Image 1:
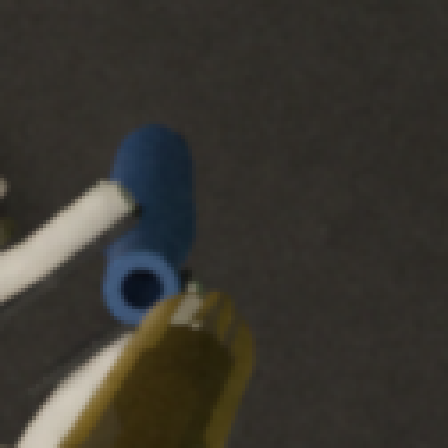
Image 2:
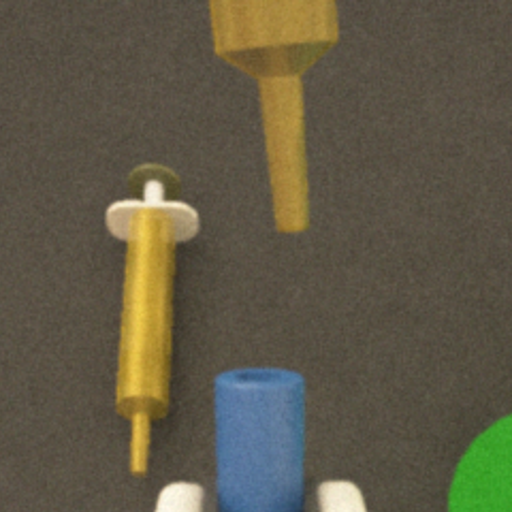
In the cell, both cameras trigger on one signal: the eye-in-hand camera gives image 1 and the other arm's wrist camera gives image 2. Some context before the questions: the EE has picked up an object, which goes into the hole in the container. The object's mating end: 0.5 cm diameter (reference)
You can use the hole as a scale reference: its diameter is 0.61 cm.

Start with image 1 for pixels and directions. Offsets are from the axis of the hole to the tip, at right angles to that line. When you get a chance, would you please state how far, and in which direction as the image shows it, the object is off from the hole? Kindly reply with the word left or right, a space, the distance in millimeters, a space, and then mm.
right 10.2 mm

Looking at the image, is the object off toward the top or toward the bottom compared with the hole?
It's off toward the top of the image.

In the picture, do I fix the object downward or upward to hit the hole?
Fix it downward in the picture.

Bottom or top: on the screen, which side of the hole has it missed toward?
top

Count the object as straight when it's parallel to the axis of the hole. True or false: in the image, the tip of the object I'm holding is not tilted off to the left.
True

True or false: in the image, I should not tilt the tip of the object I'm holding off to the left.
False
